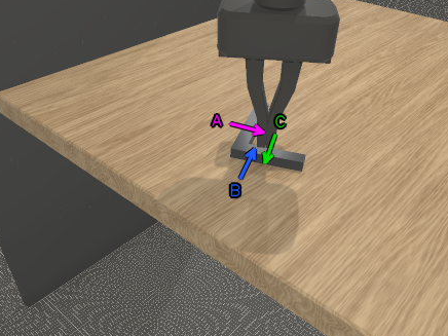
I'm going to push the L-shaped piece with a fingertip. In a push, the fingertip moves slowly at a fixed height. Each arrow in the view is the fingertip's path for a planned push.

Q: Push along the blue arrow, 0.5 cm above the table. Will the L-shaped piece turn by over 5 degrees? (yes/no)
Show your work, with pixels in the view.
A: The push goes from (240, 177) to (254, 149).
In the view, it goes mostly up.
The center of mass is at (258, 138).
The push's line passes through the center of mass.
Pushing up, through the center of mass, slides it with almost no turn.
Answer: no
